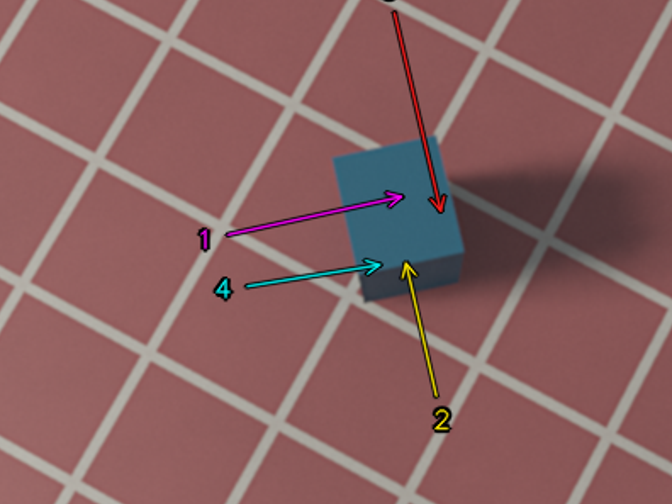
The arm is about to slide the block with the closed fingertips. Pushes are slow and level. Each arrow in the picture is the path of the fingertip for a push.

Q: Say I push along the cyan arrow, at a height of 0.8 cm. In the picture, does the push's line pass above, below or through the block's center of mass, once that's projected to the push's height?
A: Below it

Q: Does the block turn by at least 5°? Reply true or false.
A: true
